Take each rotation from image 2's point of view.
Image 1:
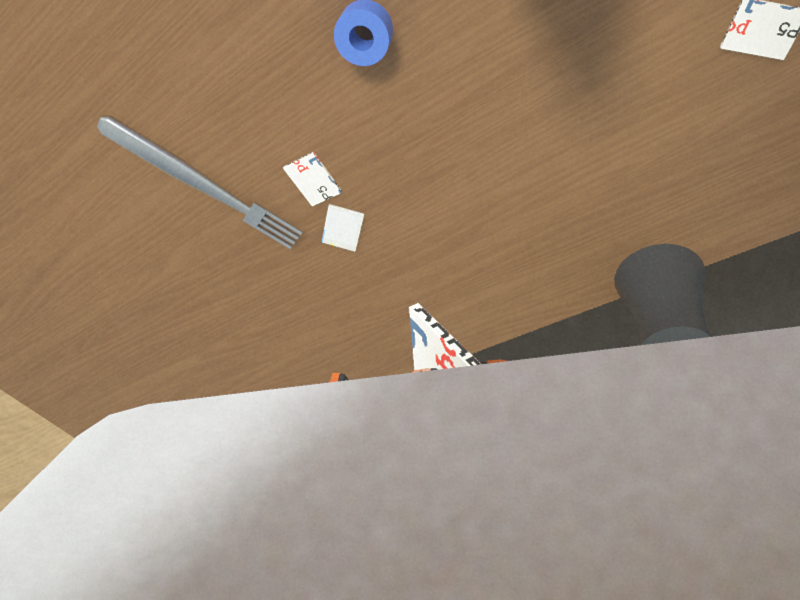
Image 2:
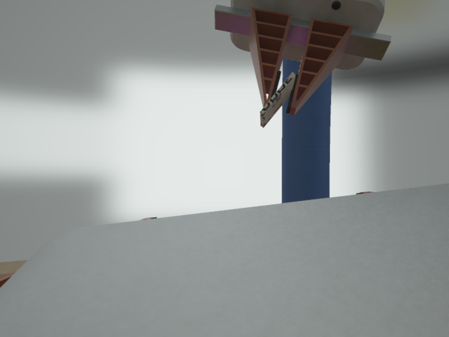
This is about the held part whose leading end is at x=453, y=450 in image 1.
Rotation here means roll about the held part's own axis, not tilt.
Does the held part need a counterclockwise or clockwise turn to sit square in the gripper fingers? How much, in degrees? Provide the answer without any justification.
26 degrees counterclockwise
